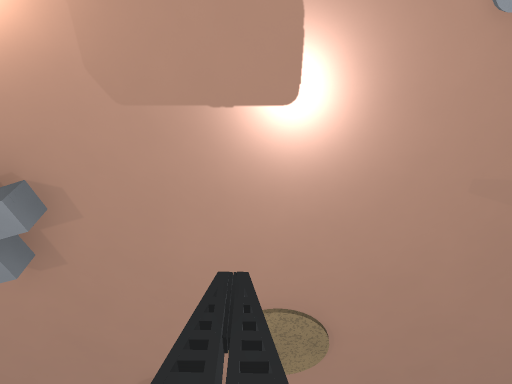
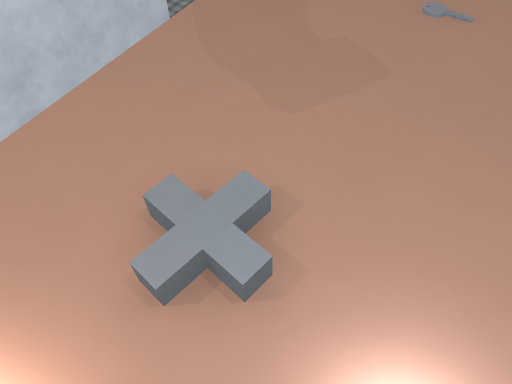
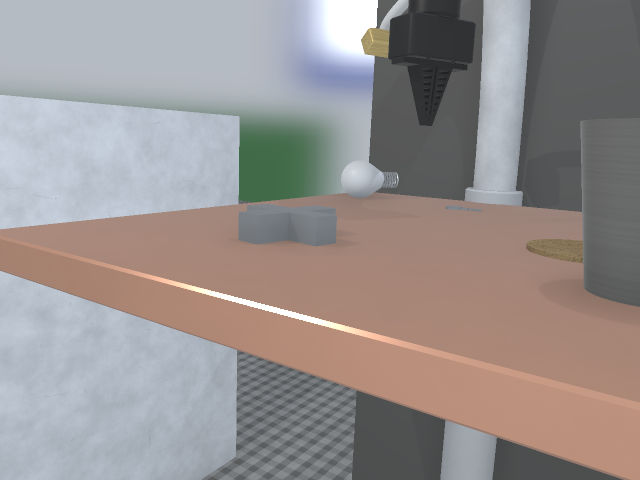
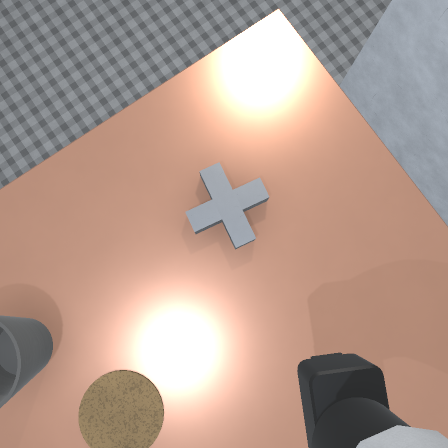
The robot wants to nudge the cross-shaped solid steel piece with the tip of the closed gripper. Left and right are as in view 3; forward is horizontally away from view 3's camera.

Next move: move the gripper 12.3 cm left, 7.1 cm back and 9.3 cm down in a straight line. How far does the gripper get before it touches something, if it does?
All the way
